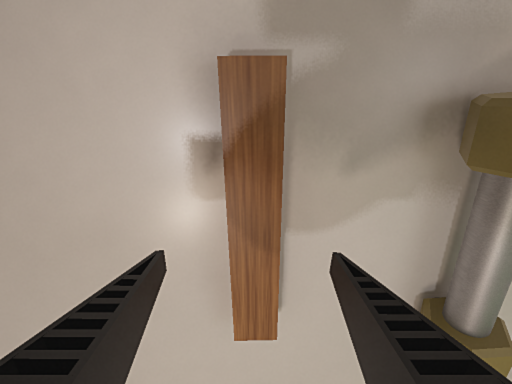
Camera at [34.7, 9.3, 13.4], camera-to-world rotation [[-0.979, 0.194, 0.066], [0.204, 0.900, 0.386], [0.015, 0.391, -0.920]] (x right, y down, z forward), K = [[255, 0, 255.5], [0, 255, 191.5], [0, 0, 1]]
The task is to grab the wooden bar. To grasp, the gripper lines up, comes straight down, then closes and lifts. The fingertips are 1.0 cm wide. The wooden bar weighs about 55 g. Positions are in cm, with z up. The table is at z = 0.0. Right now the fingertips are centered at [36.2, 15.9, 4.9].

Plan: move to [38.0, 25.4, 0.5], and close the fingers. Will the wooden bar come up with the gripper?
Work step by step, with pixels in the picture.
Open fingertips: [206, 331] and [300, 331]
Their height above the table: 0.5 cm
Way in: clear.
Between the pads: nothing. They close 0.6 cm to the side of it.
Answer: No

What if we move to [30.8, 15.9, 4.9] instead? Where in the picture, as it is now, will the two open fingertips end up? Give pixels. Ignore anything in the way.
[297, 236] and [466, 238]

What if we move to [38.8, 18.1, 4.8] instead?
[129, 307] and [278, 308]

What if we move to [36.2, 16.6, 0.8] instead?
[192, 224] and [311, 226]

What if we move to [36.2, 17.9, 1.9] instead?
[195, 254] and [318, 255]

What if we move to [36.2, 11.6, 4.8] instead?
[125, 159] and [319, 163]
